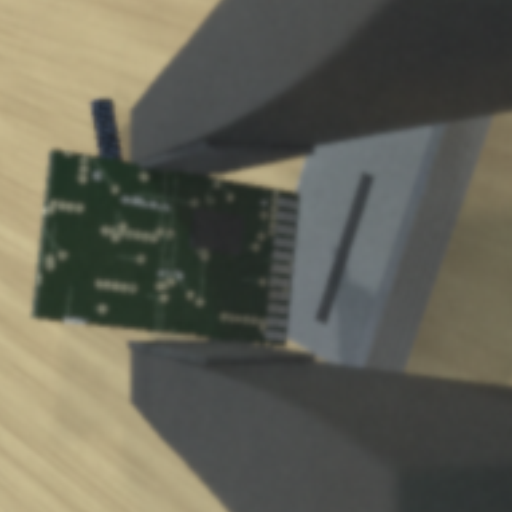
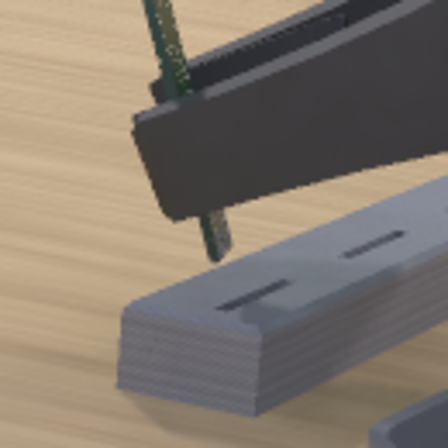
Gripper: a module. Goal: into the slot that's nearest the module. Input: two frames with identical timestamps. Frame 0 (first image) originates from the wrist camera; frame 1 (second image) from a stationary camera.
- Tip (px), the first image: (291, 269)
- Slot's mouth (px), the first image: (343, 249)
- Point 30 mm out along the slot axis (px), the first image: (211, 246)
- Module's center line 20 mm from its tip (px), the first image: (173, 252)
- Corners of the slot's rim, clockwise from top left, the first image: (362, 171), (374, 176), (326, 326), (314, 320)
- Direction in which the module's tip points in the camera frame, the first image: [0.90, 0.12, 0.41]
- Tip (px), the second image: (222, 255)
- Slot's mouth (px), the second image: (255, 295)
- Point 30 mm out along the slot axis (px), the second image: (273, 93)
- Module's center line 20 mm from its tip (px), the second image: (187, 121)
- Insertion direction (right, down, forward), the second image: [-0.10, 0.94, 0.32]
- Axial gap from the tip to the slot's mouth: 6.1 mm
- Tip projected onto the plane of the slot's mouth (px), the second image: (218, 296)
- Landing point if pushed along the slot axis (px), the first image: (315, 269)
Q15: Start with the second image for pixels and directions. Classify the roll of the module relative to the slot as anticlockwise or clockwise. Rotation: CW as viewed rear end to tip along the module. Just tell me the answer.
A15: Anticlockwise
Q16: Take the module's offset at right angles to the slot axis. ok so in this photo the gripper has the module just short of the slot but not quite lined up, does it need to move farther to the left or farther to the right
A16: farther to the right
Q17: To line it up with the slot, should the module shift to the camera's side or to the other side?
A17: the other side
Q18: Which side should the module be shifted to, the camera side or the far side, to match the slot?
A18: The far side, 2.7 mm.
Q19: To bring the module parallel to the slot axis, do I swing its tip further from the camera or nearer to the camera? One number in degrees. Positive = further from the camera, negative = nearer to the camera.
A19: 8.3
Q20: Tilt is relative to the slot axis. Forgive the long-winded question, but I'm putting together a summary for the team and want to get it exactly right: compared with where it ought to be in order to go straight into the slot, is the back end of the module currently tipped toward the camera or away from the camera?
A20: Away
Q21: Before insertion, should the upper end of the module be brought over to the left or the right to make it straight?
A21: right
